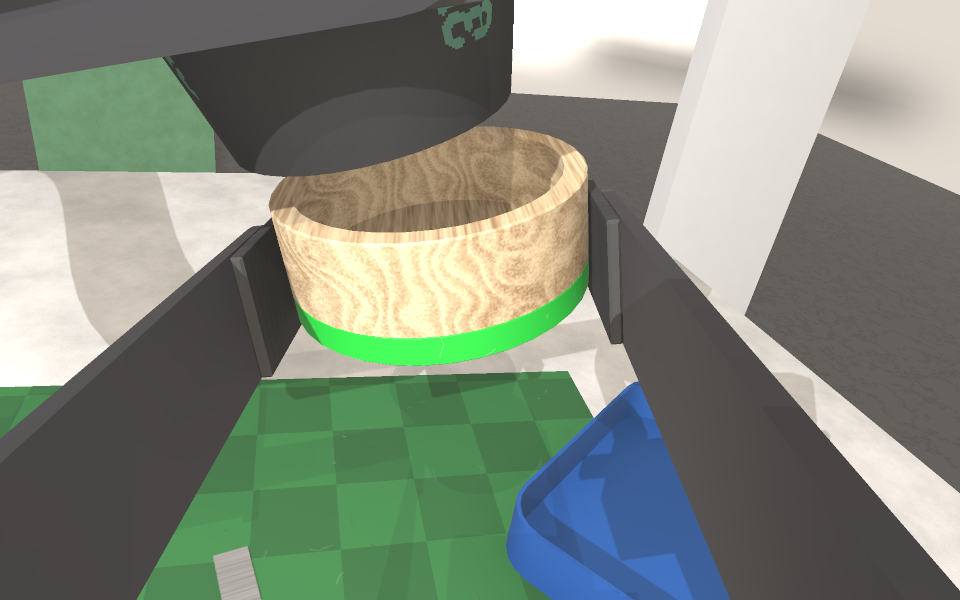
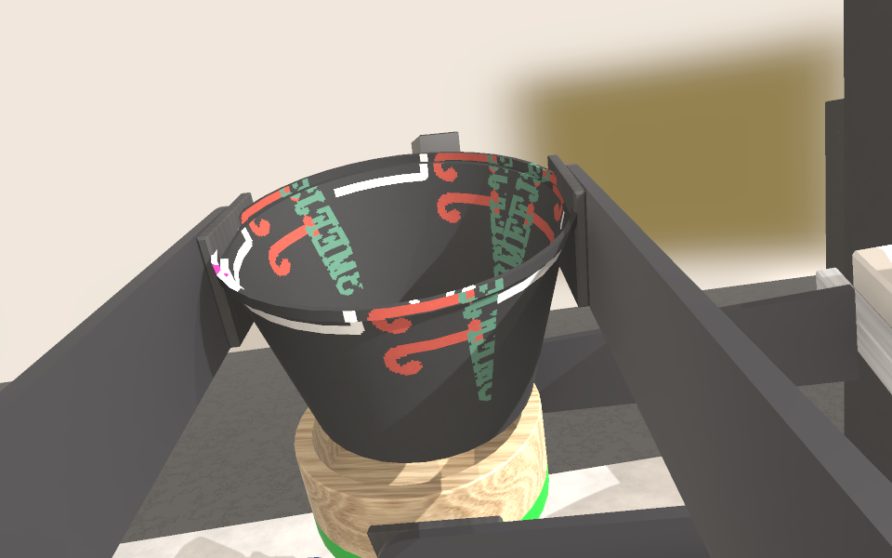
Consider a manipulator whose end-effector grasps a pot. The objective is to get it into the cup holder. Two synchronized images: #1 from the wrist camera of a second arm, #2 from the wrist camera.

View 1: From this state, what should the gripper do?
Swing the pot's back end 6° right, pivoting on its leading end. Shift the pot 8.5 mm right and 4.7 mm away from the camera. Then push it straight in.
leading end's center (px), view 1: [373, 114]
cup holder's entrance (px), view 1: [428, 173]
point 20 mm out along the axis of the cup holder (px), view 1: [414, 69]
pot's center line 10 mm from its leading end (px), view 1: [356, 58]
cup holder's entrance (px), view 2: [417, 410]
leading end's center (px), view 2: [423, 380]
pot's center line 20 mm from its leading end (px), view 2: [411, 306]
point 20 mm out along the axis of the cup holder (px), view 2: [403, 341]
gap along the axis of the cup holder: 14.1 mm
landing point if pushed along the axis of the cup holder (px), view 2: [433, 429]
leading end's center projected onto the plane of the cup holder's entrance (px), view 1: [386, 188]
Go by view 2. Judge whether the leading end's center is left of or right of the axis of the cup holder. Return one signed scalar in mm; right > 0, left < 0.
2.9
